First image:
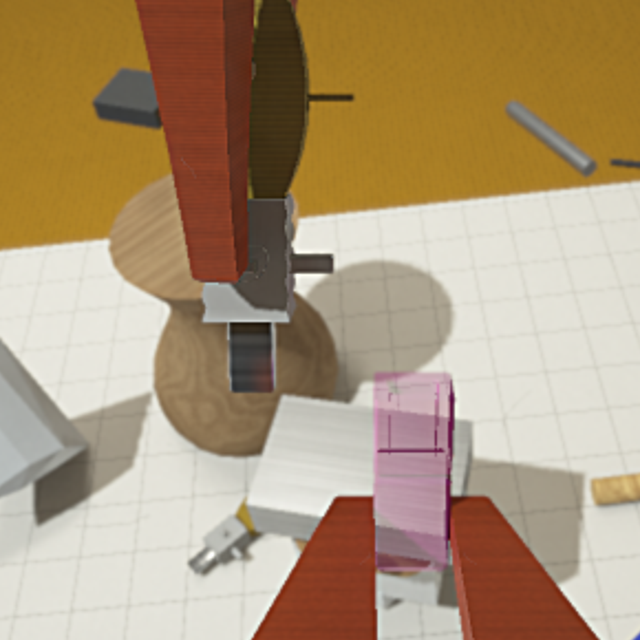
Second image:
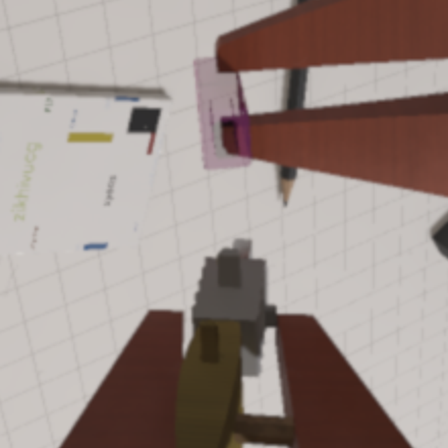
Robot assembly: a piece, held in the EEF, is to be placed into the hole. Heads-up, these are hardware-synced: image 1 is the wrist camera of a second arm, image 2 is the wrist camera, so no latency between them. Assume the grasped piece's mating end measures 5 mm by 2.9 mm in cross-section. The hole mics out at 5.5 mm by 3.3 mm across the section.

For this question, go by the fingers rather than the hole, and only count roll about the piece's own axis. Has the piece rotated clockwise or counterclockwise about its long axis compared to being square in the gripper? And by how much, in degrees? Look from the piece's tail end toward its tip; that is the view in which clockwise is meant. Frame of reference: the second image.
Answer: Counterclockwise, 5°

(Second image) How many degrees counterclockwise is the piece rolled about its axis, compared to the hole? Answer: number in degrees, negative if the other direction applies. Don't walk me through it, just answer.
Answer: -1

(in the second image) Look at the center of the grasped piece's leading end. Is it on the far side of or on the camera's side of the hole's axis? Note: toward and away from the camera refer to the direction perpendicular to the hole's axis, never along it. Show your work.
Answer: The second image: tip at (243, 252), hole at (225, 139)
The first image: tip at (253, 388), hole at (413, 385)
Let g be the gap along the axis, d the offset away from the second image's camera, and s the offset to the right in the second image
s ≈ -0.2 mm
In the second image it looks 16.7 mm out along the axis: 0.42 g + 0.91 d = 16.7
In the first image it looks -0.9 mm out along the axis: 0.88 g - 0.07 d - 0.46 s = -0.9
Solving: g = 0.3 mm, d = 18.2 mm
=> Far side

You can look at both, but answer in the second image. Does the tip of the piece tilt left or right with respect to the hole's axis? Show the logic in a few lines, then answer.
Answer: Tip at (243, 252)
30 mm back along its center line: (215, 394)
If it were straight, that would be at (266, 392)
The difference has a component of 50.4 px left
At about 8.75 px/mm, that's 50.4 / 8.75 = 5.8 mm
Its tail end leans asin(5.8 / 30) = 11° that way, so its tip points right
=> Right

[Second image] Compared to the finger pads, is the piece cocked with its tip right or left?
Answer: Right
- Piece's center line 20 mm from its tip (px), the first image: (248, 211)
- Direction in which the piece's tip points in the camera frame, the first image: [0.00, 0.99, 0.17]
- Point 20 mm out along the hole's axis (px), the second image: (237, 209)
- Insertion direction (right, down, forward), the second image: [-0.03, -0.37, 0.93]
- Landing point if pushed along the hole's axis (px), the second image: (243, 251)
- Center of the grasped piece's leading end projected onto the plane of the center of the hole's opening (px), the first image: (253, 391)
